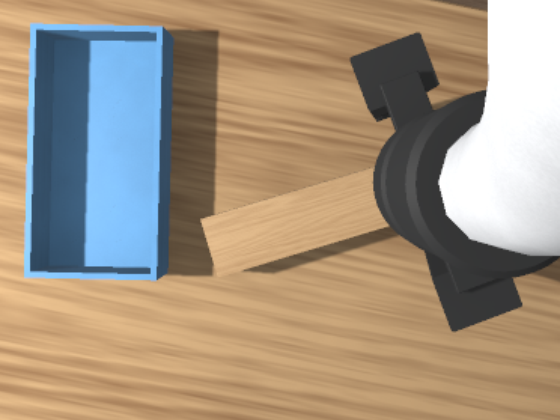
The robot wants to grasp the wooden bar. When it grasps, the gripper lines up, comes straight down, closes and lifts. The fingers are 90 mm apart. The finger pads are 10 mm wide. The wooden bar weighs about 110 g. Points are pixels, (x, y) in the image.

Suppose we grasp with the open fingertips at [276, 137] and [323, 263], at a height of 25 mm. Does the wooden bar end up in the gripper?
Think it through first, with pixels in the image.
Way in: clear.
The fingers overlap it by 5 mm from their tips.
Width at the pads: 40 mm
Once gripped, the pads press on it about 5° from head-on.
Weight: about 110 g
Center of mass: [317, 214], 8 mm horizontally from the middle of where it's gripped
The pads can hold that.
Answer: Yes.
